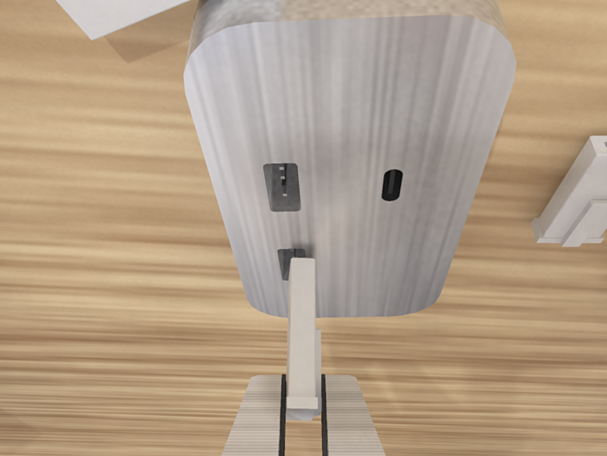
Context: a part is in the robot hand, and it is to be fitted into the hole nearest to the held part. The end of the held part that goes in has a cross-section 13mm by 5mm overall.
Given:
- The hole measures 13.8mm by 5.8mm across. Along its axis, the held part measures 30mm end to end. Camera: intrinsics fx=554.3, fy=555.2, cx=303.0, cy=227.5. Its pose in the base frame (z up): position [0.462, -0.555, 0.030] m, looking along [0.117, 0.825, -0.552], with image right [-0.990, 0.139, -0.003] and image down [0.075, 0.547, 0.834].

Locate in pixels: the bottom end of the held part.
[301, 269]
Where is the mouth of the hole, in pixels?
[293, 265]
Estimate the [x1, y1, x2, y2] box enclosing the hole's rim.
[276, 248, 307, 280]
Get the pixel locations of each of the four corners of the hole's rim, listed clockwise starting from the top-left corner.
[276, 249], [304, 248], [307, 280], [282, 280]
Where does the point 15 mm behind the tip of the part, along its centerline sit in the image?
[300, 338]
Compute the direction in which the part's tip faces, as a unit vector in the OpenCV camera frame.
[0.01, -0.89, 0.45]
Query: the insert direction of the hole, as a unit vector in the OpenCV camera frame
[0.00, -0.83, 0.55]
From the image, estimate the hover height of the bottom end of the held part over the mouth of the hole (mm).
1
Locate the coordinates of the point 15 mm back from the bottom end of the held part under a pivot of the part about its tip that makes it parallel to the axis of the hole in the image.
[300, 335]
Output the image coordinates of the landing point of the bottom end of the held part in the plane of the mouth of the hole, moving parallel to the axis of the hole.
[301, 266]
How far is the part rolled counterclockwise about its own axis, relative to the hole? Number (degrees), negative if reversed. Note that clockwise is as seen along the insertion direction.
-7
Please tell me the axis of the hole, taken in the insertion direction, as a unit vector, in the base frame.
[0.00, 0.00, -1.00]
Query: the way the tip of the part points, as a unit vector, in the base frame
[-0.02, -0.11, -0.99]
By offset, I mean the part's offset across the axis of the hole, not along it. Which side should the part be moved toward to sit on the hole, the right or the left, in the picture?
left
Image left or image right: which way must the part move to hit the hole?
Image left
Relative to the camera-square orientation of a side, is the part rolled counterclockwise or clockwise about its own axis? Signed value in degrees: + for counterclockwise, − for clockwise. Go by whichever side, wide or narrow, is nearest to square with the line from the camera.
-3
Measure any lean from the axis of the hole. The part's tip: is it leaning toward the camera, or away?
toward
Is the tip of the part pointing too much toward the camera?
Yes
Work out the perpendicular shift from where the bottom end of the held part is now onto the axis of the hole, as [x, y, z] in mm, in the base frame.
[1.7, -0.5, 0.0]
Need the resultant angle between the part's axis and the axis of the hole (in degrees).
6
